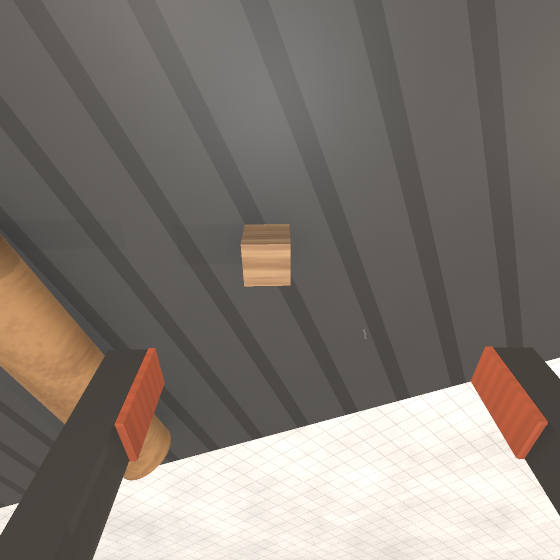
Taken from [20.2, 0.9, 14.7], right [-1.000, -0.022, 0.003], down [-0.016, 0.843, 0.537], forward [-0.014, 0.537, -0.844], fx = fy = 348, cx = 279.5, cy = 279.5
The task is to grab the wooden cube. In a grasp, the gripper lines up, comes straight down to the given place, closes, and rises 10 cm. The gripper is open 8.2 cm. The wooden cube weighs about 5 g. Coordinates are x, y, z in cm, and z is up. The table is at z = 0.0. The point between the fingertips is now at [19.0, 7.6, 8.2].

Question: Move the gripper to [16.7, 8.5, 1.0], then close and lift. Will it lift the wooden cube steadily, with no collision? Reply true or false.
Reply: false

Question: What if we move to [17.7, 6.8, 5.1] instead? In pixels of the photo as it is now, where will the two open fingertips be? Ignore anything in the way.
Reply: [223, 278] and [477, 276]

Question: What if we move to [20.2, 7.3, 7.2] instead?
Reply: [127, 328] and [419, 327]

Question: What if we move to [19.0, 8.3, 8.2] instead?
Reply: [165, 384] and [467, 382]
